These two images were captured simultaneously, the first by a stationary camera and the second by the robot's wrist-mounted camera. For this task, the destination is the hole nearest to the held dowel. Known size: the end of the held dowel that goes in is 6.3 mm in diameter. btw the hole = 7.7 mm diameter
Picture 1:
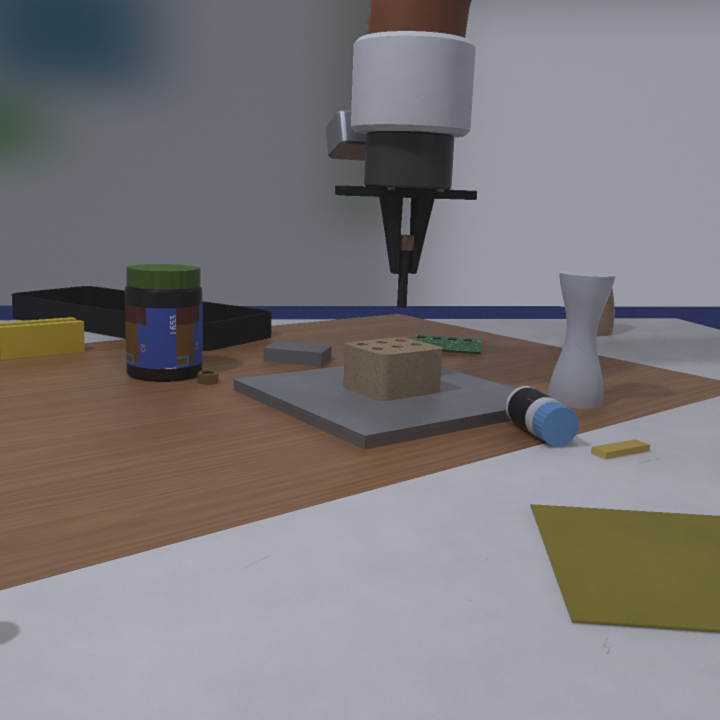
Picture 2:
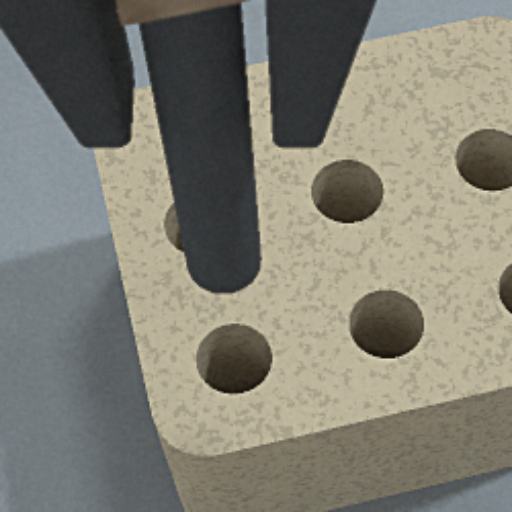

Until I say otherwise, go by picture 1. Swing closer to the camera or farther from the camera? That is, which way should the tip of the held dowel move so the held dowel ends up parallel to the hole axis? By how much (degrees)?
0°
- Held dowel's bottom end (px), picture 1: (401, 307)
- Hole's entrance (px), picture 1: (400, 340)
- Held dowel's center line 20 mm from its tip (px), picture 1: (403, 276)
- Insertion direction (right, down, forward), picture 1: [-0.04, 0.98, 0.21]
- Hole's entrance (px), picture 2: (234, 358)
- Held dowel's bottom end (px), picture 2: (224, 260)
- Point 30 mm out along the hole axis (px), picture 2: (212, 208)
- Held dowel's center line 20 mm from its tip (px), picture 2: (205, 126)
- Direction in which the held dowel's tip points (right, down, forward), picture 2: [0.00, 0.35, 0.94]
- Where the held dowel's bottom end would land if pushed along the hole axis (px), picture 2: (238, 362)
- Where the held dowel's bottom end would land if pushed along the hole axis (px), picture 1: (400, 340)
